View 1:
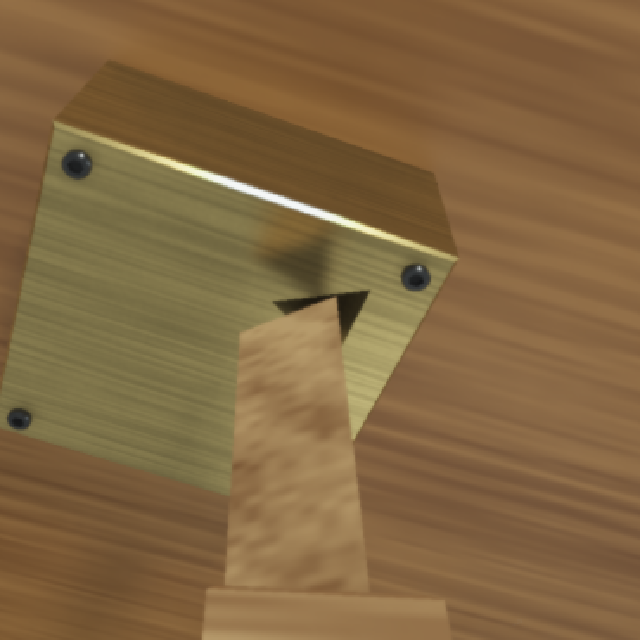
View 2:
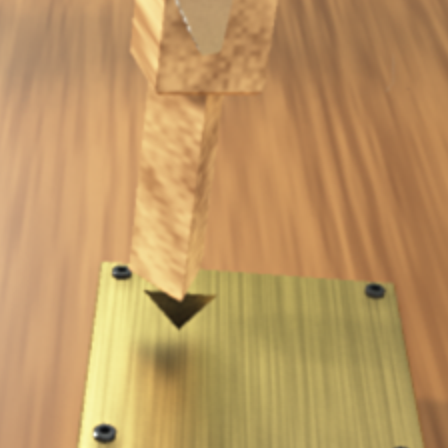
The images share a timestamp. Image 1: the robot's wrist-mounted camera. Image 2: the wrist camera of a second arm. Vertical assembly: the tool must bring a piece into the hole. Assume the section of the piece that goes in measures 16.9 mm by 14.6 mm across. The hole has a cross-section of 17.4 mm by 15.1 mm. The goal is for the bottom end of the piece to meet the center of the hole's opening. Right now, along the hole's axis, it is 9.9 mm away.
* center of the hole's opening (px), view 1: (325, 318)
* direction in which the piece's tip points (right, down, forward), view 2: [-0.08, 0.88, 0.47]
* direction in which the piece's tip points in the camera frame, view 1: [0.02, -0.54, 0.84]
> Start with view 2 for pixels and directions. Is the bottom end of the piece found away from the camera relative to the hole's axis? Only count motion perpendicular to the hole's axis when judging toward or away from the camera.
no
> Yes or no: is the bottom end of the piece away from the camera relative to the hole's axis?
no
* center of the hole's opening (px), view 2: (179, 305)
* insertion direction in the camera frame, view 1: [0.08, -0.49, 0.87]
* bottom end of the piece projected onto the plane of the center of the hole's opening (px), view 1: (301, 297)
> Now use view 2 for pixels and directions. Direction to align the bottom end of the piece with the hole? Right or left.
right
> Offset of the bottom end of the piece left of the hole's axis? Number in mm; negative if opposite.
+3
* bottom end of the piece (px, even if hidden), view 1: (300, 332)
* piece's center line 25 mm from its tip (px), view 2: (182, 181)
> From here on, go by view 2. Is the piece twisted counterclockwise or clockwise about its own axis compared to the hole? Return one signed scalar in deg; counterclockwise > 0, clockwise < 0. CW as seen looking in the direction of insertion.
+15
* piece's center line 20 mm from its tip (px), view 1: (304, 427)
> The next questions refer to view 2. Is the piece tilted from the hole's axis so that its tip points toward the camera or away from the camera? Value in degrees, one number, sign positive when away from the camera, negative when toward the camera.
-5
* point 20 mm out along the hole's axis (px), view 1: (324, 397)
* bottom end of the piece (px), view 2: (170, 281)
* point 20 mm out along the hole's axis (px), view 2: (185, 231)
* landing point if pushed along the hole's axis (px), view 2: (167, 317)
